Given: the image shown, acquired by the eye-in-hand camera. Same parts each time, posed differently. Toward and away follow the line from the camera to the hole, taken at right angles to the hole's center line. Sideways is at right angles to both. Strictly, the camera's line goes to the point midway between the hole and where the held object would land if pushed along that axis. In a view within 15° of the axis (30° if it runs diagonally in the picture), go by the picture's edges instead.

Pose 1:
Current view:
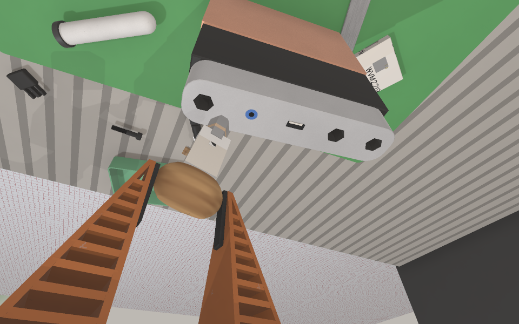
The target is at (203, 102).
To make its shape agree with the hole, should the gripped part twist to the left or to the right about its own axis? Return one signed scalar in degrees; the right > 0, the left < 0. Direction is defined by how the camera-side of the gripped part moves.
-15
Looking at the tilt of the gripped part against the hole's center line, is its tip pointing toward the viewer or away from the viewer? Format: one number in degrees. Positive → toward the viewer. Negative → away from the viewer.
4
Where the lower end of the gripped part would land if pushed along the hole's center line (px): (225, 93)
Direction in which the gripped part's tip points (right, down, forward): [0.18, -0.70, 0.69]
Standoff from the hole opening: 27.5 mm

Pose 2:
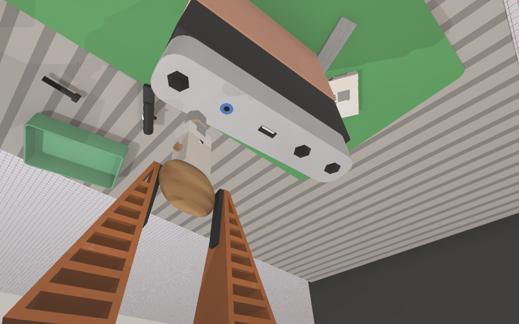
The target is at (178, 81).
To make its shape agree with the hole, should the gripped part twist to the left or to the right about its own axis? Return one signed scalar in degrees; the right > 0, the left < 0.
-20
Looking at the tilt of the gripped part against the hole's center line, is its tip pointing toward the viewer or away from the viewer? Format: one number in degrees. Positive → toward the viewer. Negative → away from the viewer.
1
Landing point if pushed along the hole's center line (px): (200, 95)
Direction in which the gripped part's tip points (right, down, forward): [-0.10, -0.74, 0.66]
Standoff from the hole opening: 19.8 mm

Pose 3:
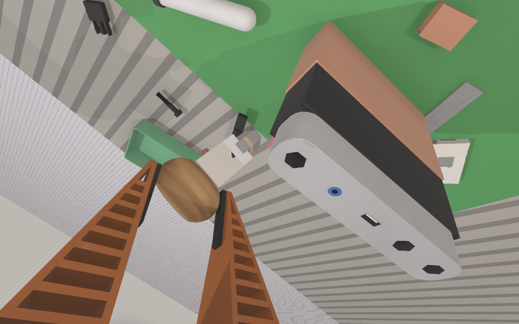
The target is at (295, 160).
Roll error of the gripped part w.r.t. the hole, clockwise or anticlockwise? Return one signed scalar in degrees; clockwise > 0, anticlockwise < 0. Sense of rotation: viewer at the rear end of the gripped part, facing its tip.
0
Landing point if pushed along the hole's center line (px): (257, 133)
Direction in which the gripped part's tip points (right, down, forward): [0.58, -0.52, 0.63]
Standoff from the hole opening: 2.6 mm

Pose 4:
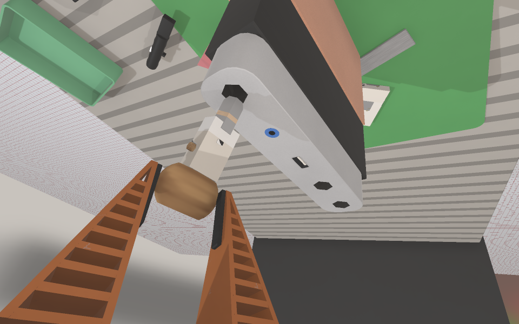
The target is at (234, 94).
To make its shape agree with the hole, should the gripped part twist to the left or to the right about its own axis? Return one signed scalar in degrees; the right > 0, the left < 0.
2
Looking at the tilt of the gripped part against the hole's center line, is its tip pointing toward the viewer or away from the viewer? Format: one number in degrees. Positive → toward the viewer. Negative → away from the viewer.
18
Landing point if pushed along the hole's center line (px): (236, 97)
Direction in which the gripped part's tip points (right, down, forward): [0.39, -0.88, 0.29]
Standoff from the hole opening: 2.8 mm

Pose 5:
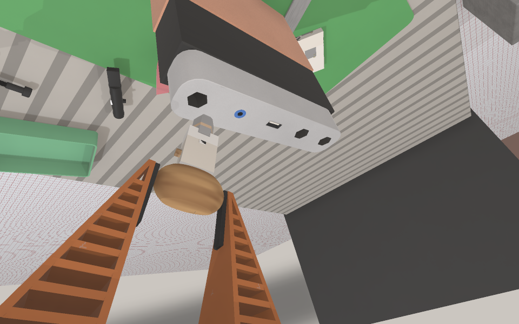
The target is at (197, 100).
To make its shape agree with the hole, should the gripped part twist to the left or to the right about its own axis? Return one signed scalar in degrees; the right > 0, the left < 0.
5
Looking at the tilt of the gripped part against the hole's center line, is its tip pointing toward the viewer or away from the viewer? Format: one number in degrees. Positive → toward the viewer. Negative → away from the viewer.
-13
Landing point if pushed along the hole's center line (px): (199, 93)
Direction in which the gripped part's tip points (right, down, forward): [-0.03, -0.71, 0.71]
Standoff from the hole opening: 20.7 mm

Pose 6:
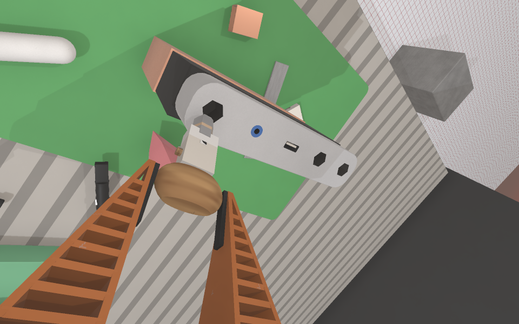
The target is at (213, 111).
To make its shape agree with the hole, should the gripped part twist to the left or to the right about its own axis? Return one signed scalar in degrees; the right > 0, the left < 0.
0
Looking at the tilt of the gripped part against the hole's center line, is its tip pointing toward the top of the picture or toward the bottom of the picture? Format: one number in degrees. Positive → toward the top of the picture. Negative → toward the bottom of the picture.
15
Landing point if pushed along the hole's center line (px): (203, 118)
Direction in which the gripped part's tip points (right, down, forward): [-0.03, -0.71, 0.71]
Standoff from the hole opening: 2.0 mm

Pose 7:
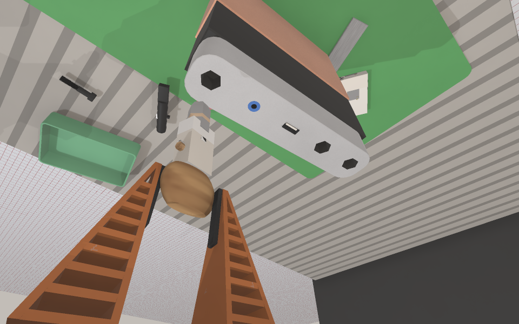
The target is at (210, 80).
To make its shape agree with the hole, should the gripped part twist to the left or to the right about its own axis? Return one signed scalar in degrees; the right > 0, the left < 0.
-24
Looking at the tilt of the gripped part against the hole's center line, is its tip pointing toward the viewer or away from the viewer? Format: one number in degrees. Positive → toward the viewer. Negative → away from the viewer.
12
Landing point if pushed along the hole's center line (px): (206, 78)
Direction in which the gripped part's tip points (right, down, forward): [-0.03, -0.84, 0.54]
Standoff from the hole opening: 28.7 mm

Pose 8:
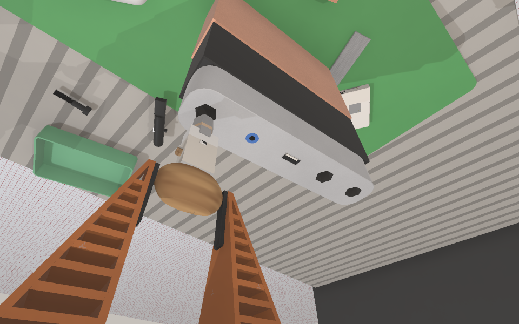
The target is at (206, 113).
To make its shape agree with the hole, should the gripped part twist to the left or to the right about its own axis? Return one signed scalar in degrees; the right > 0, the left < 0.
0
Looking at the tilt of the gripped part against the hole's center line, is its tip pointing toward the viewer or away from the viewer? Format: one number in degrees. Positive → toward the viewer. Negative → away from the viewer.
0
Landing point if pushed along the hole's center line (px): (206, 113)
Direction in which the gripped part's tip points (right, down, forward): [-0.03, -0.71, 0.71]
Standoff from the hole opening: 5.9 mm
